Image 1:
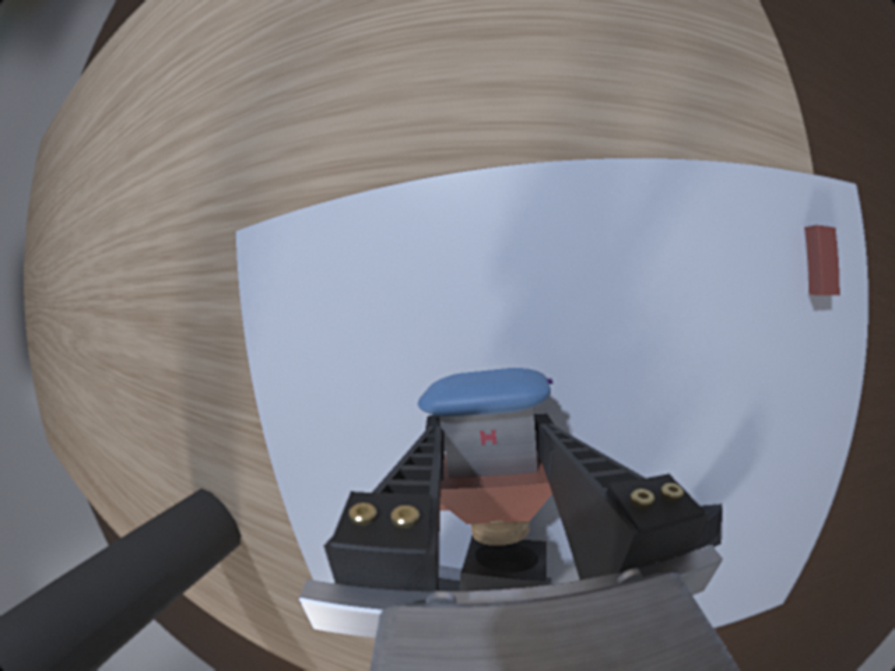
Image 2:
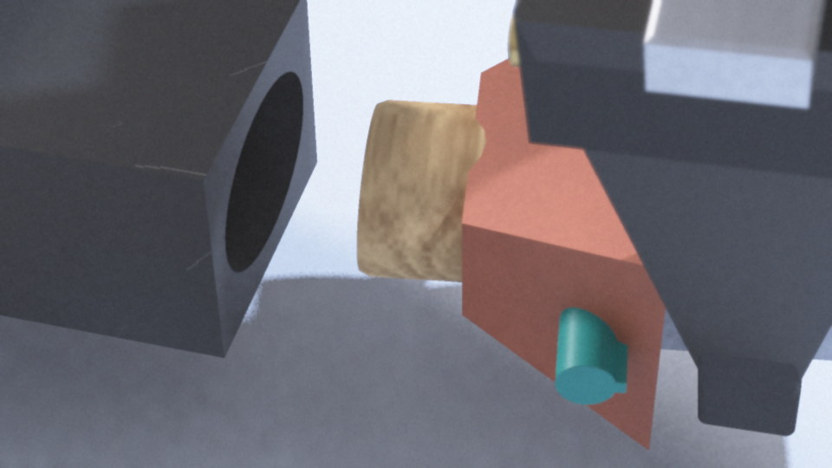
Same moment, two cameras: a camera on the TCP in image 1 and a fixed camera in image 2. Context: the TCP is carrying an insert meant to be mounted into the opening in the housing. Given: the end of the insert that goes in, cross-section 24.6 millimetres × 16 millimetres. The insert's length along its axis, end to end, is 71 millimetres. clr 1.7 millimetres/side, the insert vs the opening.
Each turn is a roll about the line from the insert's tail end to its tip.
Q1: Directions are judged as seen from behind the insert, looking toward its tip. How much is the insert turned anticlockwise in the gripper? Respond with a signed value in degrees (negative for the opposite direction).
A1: -11
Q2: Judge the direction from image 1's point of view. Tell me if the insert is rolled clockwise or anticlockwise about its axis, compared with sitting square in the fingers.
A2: clockwise
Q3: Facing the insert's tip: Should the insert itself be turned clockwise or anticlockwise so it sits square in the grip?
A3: clockwise
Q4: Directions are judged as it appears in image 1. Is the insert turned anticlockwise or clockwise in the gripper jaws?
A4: clockwise
